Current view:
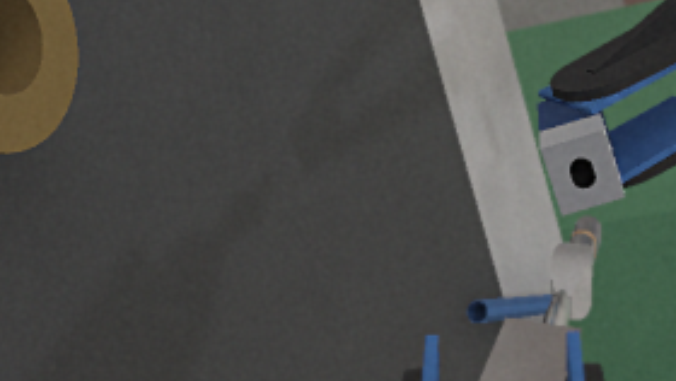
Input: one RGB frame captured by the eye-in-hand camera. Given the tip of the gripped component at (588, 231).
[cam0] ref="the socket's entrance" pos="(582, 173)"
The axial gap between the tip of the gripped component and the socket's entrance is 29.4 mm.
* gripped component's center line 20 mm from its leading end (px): (563, 305)
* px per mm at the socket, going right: 5.4
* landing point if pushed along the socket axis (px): (578, 155)

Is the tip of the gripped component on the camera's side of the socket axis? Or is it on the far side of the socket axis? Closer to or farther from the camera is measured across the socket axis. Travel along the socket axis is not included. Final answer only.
camera's side

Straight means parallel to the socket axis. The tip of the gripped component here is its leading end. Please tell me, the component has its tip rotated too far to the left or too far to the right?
Too far to the right.

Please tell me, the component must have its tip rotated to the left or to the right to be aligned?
To the left.

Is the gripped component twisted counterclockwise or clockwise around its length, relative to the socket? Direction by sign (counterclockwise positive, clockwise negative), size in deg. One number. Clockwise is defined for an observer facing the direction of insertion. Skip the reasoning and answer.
-18

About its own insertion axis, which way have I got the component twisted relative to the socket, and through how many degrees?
Clockwise, through 18 degrees.

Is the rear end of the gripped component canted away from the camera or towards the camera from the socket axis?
away

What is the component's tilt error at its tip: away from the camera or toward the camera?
The tip is off by 2° toward the camera.

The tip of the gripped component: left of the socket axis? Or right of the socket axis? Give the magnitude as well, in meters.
0.000 m
